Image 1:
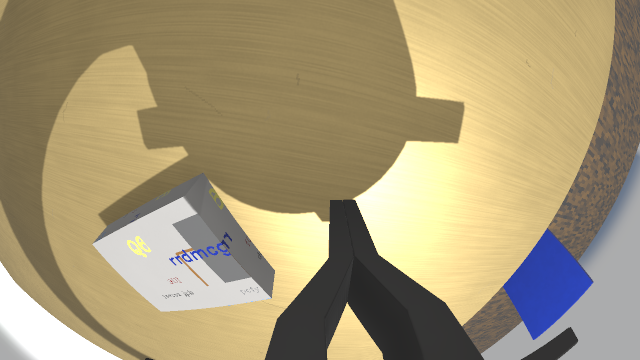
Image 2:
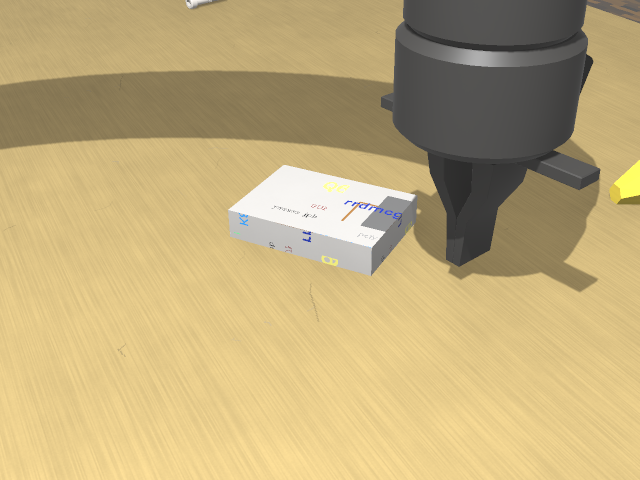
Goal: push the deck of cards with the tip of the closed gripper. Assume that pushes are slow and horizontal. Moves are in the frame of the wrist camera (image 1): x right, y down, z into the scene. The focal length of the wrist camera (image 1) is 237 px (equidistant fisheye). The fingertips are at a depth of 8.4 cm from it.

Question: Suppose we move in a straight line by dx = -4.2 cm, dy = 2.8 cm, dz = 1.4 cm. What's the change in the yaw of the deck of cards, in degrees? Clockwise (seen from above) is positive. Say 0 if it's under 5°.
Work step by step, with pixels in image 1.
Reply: The push goes from (341, 226) to (244, 278).
In image 1, it goes mostly left.
The center of mass is at (173, 261).
The push's line passes below the center of mass.
Pushing left, below the center of mass, turns it clockwise.
Answer: 14

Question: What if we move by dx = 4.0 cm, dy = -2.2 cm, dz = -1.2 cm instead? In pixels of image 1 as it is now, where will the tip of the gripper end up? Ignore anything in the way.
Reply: (458, 165)
